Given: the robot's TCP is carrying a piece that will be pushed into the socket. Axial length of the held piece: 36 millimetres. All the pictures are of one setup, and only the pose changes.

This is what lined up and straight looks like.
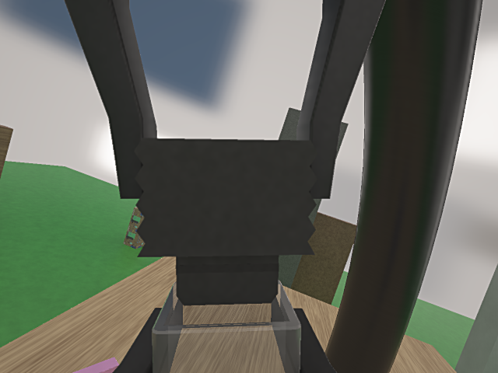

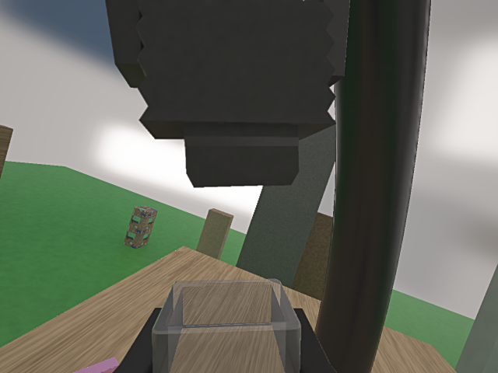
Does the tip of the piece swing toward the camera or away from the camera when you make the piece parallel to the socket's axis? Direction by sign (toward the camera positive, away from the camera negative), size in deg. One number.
-4
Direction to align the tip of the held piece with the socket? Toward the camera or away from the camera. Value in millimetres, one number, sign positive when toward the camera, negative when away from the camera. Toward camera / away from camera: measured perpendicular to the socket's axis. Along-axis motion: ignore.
-5
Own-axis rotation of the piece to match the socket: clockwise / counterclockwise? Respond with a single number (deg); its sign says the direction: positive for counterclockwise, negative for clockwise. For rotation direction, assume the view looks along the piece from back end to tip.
-7
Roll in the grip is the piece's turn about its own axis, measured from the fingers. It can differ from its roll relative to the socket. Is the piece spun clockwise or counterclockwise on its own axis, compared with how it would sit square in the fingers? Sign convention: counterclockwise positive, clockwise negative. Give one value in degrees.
0
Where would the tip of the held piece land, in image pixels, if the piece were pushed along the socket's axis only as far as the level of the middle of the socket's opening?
(237, 310)
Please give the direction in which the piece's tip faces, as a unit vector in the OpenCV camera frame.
[0.03, 1.00, 0.01]

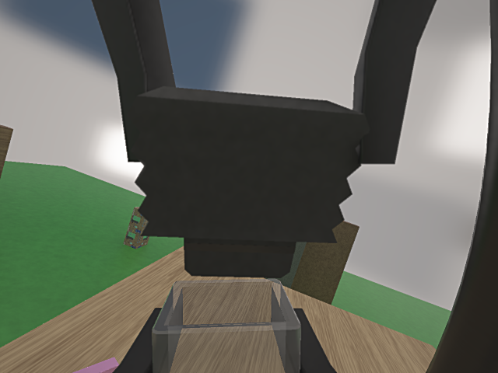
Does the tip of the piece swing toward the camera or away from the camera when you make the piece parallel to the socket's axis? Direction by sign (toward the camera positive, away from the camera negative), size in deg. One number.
22
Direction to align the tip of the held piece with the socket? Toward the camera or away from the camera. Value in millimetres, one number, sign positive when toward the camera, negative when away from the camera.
-1
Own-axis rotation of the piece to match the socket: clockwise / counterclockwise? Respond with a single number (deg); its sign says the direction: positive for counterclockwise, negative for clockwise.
0
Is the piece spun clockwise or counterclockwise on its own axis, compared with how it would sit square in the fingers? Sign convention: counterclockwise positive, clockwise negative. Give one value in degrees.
18
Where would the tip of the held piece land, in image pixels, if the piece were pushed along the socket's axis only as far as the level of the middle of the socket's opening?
(235, 302)
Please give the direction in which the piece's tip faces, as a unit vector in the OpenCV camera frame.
[-0.09, 0.90, 0.44]

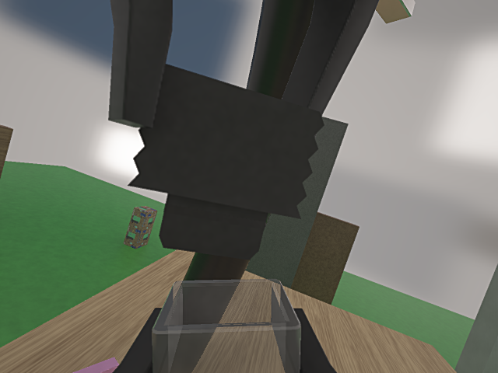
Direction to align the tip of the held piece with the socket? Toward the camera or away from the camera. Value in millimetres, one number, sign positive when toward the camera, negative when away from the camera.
1
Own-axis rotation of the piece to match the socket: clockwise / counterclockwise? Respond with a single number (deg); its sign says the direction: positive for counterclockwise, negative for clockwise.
-9
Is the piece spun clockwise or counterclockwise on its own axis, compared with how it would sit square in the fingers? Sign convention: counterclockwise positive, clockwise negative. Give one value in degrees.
-26
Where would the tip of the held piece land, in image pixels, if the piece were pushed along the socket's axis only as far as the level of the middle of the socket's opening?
(206, 298)
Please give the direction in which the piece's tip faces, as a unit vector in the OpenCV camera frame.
[-0.22, 0.97, 0.07]
